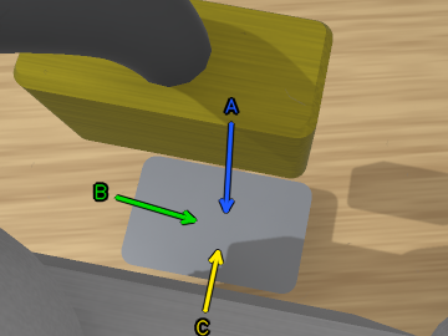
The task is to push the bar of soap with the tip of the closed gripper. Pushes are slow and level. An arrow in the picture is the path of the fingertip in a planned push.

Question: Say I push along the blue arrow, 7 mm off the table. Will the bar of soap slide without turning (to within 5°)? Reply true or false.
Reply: true
